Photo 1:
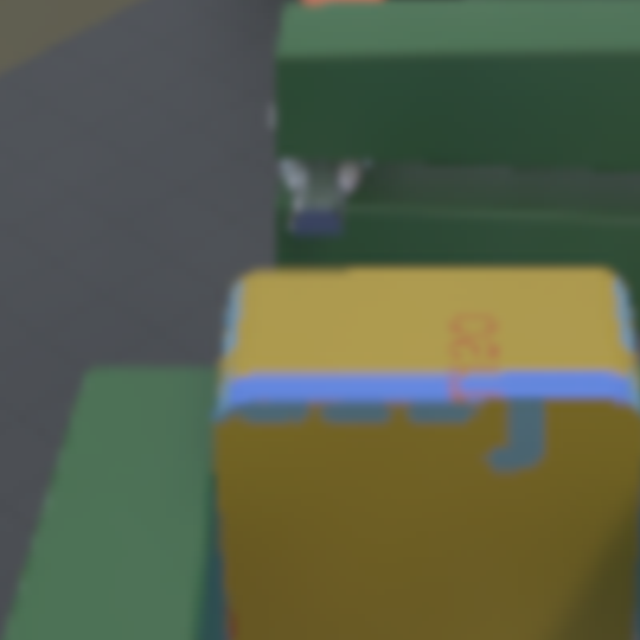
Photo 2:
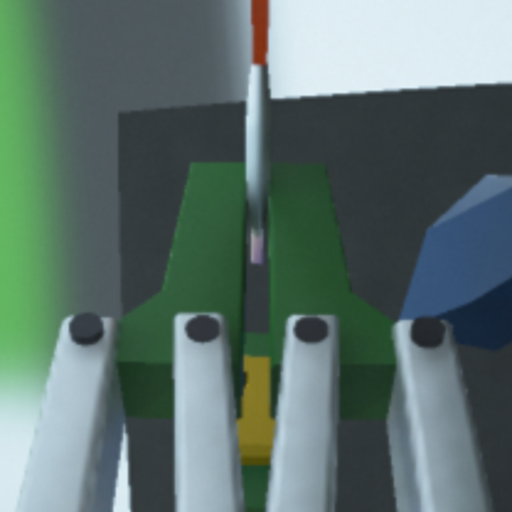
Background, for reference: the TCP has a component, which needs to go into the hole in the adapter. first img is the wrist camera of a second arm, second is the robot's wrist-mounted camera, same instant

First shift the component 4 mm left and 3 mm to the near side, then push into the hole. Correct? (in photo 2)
No. Swing the component's rear end 2 degrees left, pivoting on its leading end. Roll it 2 degrees clockwise, as seen from its rear end. Then make that move, and guide it straight in.
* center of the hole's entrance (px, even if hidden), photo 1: (352, 376)
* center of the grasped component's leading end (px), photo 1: (316, 221)
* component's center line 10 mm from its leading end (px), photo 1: (323, 163)
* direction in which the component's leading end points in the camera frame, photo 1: [0.00, 0.56, -0.83]
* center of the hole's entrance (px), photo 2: (240, 378)
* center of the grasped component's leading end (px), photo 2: (257, 257)
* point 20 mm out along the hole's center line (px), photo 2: (235, 301)
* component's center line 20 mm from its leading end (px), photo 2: (258, 161)
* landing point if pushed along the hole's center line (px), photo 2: (261, 366)
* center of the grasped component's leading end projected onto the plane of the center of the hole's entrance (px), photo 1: (302, 425)
